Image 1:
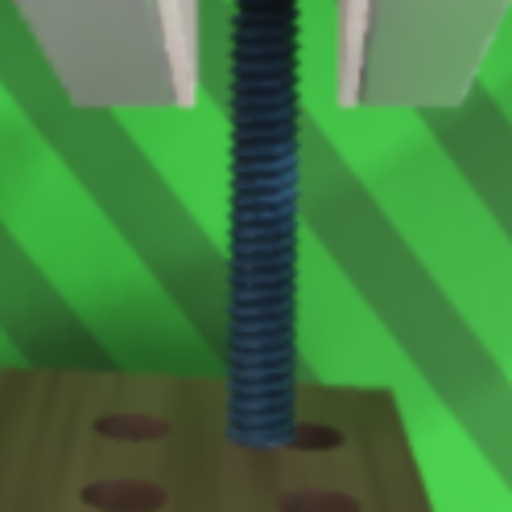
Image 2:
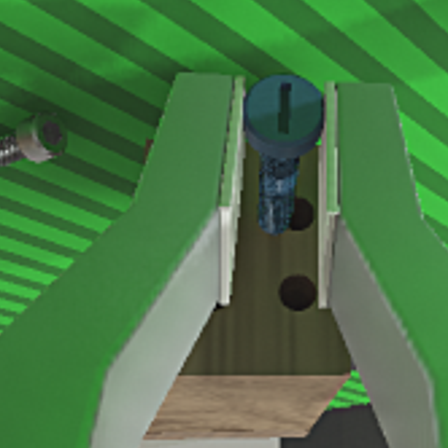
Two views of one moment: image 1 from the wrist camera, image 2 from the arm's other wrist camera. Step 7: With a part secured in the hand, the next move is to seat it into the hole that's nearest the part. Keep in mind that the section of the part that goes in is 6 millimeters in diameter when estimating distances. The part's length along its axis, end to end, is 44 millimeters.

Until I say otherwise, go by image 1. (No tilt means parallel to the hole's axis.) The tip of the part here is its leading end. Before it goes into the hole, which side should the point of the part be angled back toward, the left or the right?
It should be angled back toward the left.
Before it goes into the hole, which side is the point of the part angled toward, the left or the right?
It's angled toward the right.
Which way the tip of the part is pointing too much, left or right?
It points too much to the right.
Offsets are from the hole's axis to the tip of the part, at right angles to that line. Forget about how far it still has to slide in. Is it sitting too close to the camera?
Yes
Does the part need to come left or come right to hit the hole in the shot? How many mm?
Right, 3.8 mm
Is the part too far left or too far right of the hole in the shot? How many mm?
Left, 3.8 mm
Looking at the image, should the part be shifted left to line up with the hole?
No
